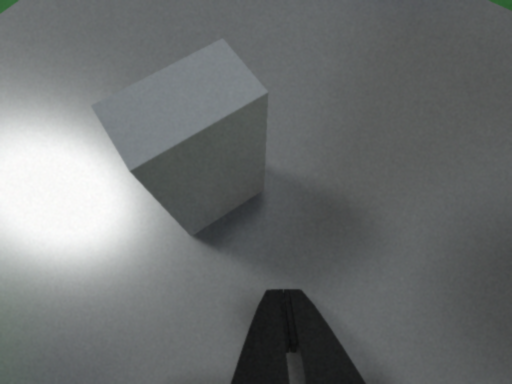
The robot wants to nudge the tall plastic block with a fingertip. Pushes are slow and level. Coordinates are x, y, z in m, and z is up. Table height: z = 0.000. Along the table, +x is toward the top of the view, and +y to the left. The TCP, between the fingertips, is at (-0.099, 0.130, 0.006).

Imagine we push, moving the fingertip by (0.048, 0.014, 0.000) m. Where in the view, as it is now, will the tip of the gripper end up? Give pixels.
(249, 183)

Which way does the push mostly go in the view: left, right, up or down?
up

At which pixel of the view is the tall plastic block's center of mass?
(203, 160)

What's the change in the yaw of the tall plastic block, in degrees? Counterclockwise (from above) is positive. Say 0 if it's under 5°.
20

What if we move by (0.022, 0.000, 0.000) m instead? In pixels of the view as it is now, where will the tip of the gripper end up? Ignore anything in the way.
(281, 239)

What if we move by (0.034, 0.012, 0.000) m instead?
(253, 212)
